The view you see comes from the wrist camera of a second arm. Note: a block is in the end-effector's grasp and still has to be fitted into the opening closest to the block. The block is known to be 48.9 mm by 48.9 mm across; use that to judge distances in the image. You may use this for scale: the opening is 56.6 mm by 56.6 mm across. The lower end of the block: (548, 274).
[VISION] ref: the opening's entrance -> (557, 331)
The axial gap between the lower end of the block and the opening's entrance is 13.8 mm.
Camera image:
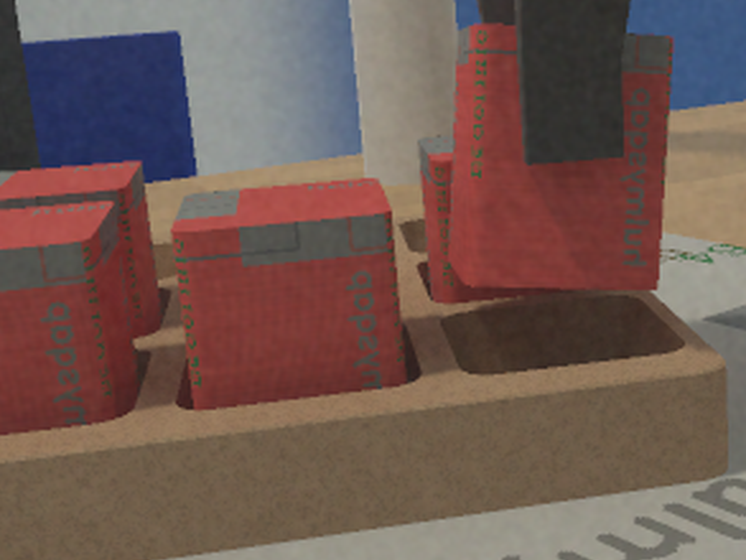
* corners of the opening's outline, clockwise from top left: (436, 314), (634, 292), (694, 350), (463, 378)
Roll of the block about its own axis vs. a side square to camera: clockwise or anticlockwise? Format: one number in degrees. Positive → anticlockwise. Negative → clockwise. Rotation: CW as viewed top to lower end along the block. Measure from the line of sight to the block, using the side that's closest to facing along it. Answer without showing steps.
+10.3
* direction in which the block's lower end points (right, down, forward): [-0.06, 0.99, 0.12]
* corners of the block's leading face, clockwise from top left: (446, 259), (618, 264), (662, 291), (465, 286)
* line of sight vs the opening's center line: 72.9°
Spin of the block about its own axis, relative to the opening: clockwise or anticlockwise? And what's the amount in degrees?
clockwise, 1.4°
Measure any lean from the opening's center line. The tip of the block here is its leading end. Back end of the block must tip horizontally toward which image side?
Left
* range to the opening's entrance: 33.6 cm
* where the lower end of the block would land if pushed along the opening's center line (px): (551, 324)
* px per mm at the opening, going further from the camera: 1.1
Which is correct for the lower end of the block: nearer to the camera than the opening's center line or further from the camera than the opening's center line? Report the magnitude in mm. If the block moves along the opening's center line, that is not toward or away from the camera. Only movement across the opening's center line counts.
Can't tell exactly from this view: probably between 0.0 mm and 10.0 mm further. A closer look or another angle would help.
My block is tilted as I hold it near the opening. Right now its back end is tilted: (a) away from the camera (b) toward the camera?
a
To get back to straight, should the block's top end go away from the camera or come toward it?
Toward
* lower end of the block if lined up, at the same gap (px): (554, 280)
